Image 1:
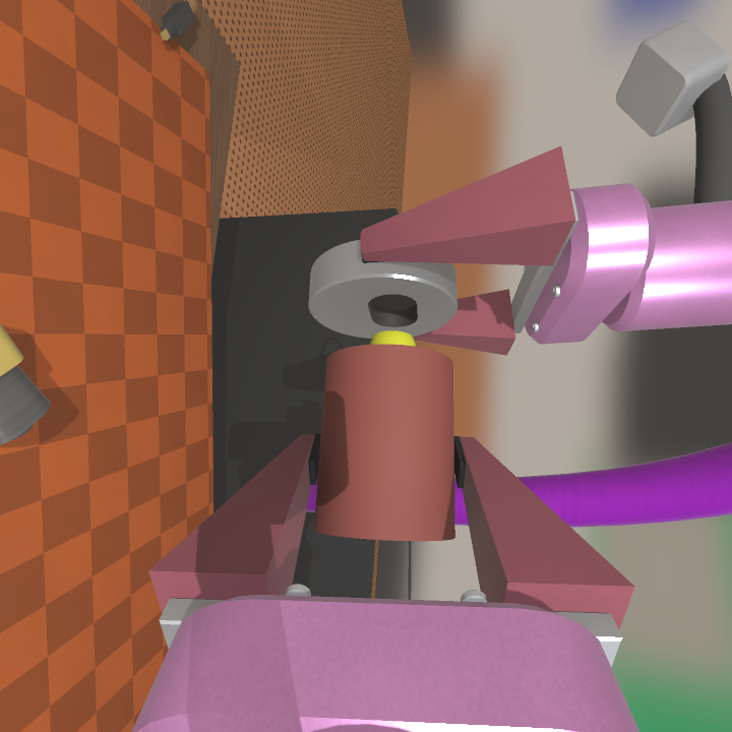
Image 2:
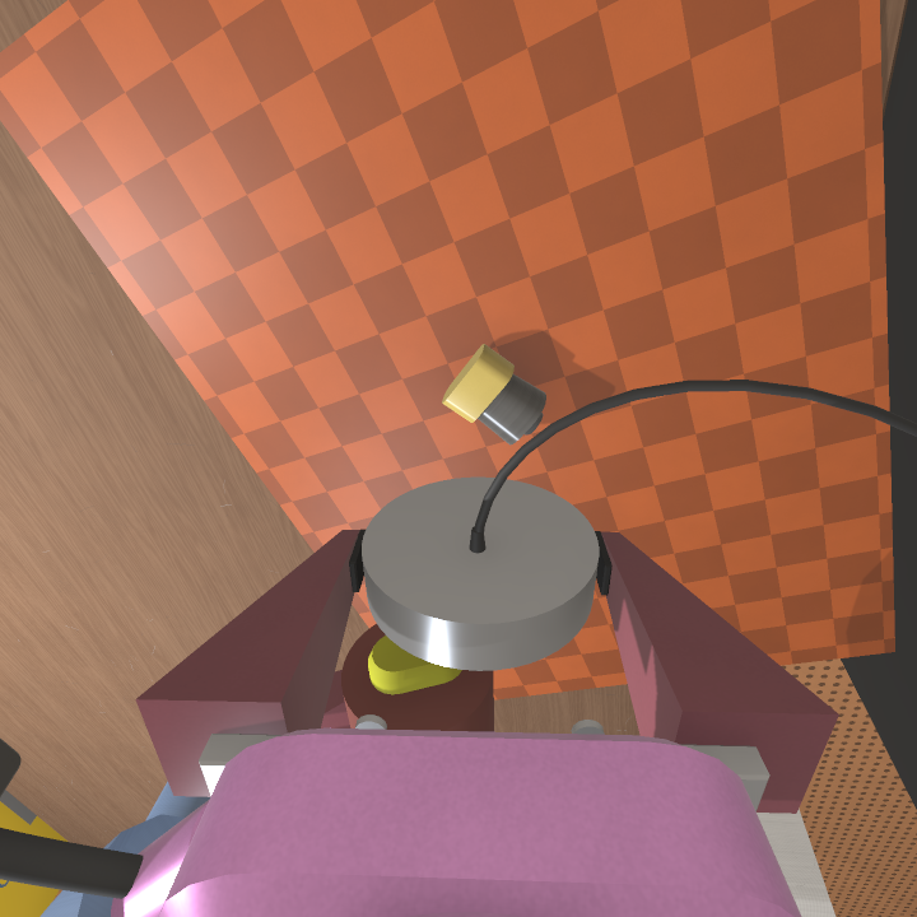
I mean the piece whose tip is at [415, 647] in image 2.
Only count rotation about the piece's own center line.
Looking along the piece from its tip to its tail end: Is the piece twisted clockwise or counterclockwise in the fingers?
Counterclockwise
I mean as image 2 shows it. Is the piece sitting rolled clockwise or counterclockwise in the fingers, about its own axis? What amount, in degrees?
11° counterclockwise
